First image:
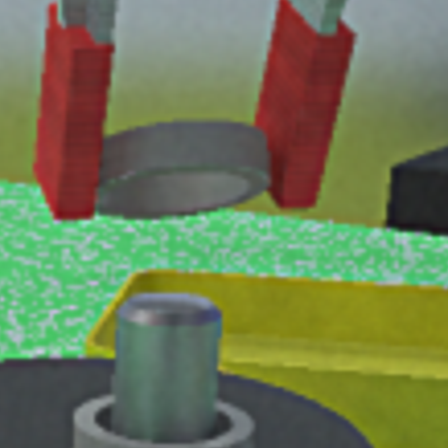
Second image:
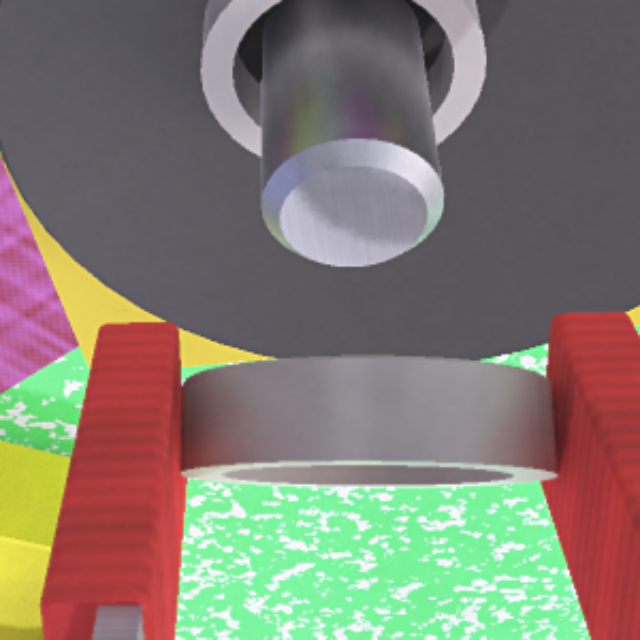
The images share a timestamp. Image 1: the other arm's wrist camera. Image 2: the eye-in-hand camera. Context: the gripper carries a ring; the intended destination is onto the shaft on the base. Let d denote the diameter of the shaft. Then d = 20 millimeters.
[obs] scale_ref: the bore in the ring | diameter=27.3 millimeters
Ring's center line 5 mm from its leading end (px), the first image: x=172, y=168
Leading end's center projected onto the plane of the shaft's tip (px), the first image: x=168, y=301
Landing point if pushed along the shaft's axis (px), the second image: x=353, y=223
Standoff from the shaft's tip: 21.0 mm
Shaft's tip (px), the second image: x=353, y=218
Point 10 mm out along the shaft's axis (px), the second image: x=358, y=290
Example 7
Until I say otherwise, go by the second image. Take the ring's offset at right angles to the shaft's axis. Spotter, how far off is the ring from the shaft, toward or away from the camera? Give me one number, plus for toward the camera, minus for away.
-0.9 mm
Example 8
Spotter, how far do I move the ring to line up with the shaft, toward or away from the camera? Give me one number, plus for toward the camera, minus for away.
+0.9 mm
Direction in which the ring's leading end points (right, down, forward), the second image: [0.01, -0.94, 0.34]
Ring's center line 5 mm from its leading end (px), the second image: x=366, y=438
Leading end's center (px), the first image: x=174, y=194
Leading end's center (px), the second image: x=365, y=384
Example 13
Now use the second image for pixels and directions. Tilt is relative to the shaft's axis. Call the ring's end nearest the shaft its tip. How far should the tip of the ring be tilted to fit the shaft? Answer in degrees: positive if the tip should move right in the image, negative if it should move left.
-3°
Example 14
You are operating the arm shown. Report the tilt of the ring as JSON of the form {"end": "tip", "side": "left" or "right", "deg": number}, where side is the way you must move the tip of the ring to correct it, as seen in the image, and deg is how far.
{"end": "tip", "side": "left", "deg": 3}
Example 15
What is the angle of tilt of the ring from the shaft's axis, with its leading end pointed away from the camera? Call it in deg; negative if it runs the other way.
-27
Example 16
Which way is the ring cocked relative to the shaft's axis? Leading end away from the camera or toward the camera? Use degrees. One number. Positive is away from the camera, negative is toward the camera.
-27
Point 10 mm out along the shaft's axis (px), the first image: x=172, y=252
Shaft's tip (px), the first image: x=169, y=302
